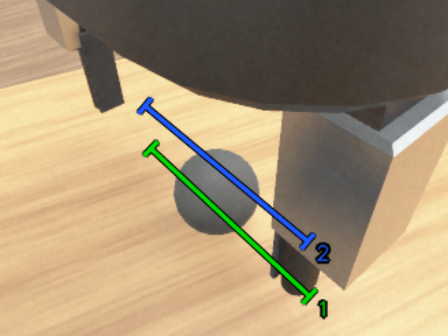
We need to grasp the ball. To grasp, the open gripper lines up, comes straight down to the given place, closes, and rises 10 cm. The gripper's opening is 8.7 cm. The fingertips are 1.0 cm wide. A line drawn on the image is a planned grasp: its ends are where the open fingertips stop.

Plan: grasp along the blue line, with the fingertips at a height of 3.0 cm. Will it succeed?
No
